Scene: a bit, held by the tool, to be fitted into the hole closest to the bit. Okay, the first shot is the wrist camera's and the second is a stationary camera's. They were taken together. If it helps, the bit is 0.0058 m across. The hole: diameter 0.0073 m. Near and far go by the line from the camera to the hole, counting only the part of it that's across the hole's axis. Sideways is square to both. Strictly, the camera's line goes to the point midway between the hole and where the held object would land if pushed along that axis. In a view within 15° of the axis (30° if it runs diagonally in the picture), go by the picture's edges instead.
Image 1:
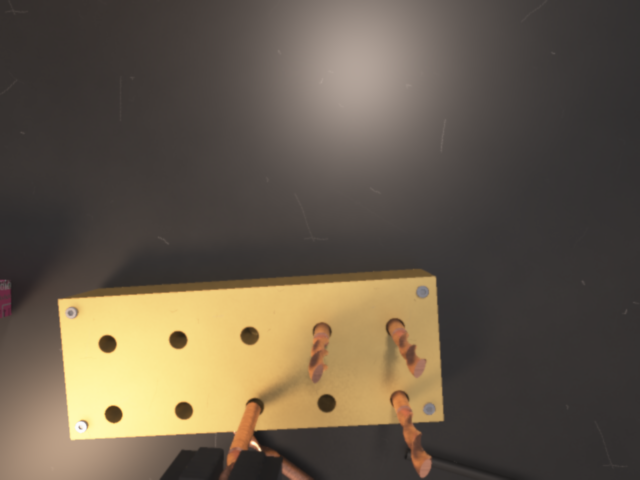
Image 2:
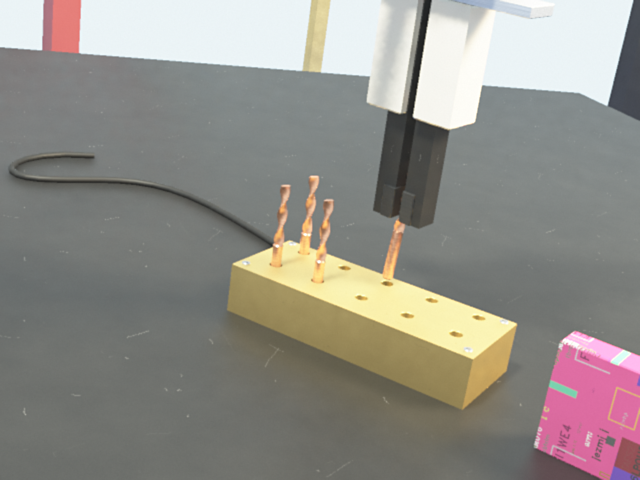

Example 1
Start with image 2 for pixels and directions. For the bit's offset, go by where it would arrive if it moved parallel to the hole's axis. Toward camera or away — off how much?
0.7 mm toward the camera.
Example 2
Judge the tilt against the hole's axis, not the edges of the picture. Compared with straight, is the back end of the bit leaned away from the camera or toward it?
Away from the camera
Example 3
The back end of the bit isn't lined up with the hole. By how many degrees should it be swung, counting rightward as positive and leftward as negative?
-4°
